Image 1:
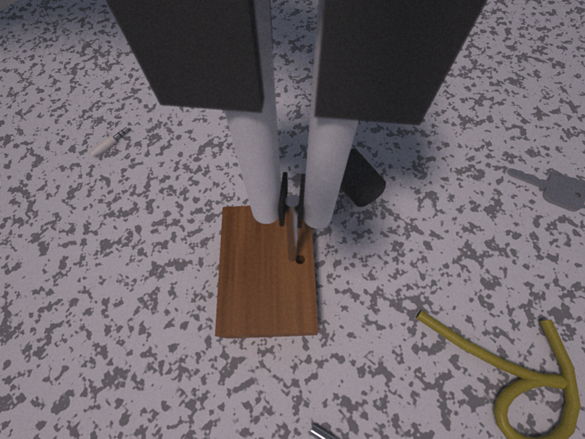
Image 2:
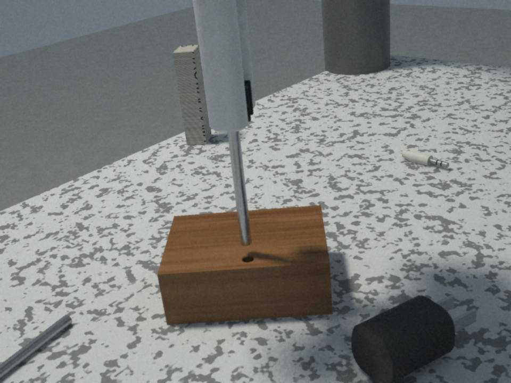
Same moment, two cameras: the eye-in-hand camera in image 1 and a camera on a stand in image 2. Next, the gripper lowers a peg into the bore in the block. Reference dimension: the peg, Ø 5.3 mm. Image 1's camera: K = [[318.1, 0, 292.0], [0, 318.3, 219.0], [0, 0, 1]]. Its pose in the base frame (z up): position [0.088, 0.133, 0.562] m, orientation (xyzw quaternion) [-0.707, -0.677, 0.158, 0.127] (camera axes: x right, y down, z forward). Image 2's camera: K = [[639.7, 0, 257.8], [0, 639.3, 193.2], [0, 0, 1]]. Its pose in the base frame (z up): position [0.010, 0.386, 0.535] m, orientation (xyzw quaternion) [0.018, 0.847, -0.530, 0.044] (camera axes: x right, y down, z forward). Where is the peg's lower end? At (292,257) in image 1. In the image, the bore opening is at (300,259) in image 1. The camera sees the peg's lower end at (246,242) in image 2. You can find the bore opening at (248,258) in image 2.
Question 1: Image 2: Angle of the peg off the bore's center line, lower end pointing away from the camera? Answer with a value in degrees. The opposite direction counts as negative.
3

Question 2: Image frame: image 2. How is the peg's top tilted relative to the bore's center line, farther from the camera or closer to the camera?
closer

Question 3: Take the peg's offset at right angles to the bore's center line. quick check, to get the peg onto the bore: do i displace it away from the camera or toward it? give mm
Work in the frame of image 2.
toward the camera, 4 mm

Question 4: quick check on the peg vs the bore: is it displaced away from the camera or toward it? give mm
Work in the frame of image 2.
away from the camera, 4 mm
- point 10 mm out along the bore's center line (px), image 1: (299,254)
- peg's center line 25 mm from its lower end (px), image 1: (292,242)
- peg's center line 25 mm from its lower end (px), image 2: (240,196)
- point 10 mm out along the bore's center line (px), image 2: (245,240)
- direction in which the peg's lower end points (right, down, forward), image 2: [0.09, 0.87, 0.48]
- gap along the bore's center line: 6 mm
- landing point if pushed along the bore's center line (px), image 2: (247,253)
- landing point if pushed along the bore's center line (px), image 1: (292,260)

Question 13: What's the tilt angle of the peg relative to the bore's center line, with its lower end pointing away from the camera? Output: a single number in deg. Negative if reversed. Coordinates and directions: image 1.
0

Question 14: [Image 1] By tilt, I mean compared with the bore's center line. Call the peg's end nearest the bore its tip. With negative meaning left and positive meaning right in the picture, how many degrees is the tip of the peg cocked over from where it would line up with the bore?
-3°

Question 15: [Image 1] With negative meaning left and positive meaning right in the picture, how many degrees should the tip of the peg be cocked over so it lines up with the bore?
3°
